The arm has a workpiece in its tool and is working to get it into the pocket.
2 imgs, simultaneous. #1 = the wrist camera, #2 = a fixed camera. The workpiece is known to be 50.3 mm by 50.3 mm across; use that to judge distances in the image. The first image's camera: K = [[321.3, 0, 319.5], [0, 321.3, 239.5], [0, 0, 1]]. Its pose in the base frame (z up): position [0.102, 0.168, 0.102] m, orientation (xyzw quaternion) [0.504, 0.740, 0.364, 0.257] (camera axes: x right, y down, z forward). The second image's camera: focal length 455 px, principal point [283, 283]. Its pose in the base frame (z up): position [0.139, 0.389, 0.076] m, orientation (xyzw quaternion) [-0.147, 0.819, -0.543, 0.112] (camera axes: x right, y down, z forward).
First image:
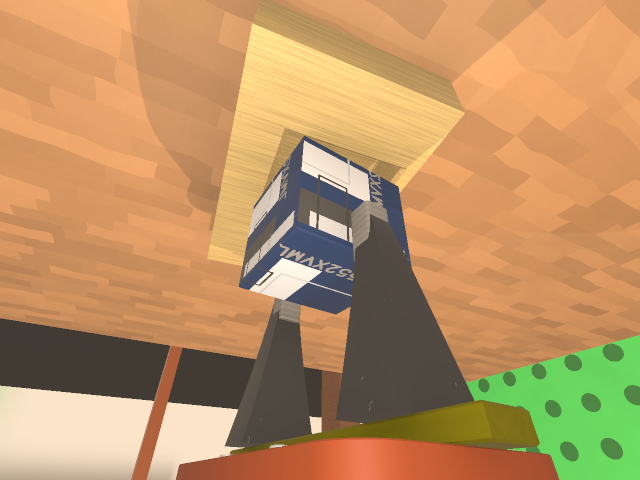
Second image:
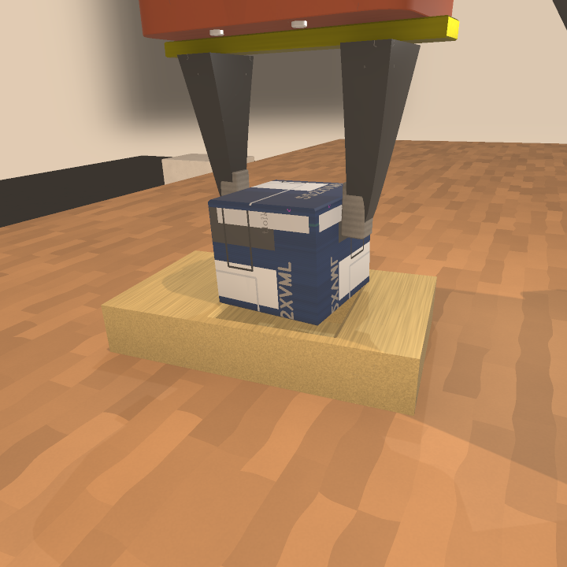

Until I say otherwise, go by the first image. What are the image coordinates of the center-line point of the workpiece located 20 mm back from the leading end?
[322, 228]

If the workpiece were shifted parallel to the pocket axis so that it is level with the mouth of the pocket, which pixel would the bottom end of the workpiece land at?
[323, 191]

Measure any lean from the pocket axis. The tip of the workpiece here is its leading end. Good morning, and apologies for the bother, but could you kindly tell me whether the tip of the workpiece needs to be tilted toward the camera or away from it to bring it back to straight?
Away

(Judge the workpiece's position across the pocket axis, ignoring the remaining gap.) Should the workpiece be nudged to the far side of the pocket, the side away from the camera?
Yes

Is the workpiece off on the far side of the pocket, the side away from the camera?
No

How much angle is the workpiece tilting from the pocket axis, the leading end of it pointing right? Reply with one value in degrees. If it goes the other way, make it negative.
1

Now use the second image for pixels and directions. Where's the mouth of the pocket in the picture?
[292, 298]

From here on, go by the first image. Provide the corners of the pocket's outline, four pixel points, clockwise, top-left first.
[288, 133], [400, 171], [350, 237], [259, 214]

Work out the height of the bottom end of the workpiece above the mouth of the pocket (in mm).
2.7

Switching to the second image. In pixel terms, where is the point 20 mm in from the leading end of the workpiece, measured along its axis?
[294, 251]

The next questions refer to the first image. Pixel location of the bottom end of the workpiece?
[323, 195]

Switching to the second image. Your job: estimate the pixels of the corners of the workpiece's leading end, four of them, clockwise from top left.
[222, 303], [281, 268], [367, 283], [317, 325]

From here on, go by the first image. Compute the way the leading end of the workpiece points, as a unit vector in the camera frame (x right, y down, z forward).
[0.02, -0.81, 0.58]

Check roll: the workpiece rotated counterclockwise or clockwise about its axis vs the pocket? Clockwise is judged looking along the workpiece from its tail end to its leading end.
clockwise

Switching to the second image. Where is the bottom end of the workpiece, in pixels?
[296, 292]

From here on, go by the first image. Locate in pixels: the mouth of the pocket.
[324, 194]

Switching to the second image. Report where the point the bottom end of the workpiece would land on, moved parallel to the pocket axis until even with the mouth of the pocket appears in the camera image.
[296, 298]

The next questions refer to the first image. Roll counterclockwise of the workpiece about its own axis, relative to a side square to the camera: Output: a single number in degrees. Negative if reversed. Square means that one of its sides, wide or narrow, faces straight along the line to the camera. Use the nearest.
-32

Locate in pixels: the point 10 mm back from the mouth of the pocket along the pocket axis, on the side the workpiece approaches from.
[324, 209]

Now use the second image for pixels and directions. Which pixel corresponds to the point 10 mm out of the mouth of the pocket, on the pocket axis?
[292, 278]

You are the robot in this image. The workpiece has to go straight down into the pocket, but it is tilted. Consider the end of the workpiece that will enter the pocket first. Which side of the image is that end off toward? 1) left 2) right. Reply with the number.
2

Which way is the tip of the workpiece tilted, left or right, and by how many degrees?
Right, 2 degrees
